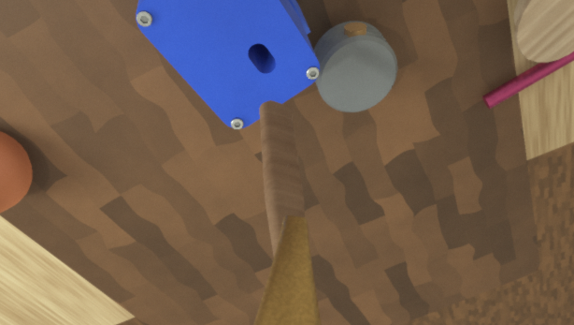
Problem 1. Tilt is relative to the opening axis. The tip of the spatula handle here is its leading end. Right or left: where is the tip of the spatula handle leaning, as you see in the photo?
right

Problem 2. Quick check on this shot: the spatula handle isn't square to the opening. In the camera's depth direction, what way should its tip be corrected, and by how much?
Away from the camera, 2°

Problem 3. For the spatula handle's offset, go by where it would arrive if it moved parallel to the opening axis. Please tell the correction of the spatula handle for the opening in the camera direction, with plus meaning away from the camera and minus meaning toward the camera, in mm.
+1.9 mm

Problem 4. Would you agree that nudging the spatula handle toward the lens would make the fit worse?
Yes

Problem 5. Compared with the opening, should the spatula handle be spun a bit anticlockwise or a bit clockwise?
clockwise

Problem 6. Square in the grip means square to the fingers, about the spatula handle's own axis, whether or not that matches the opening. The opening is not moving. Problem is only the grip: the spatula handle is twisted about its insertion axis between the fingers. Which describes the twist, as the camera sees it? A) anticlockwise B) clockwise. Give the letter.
B
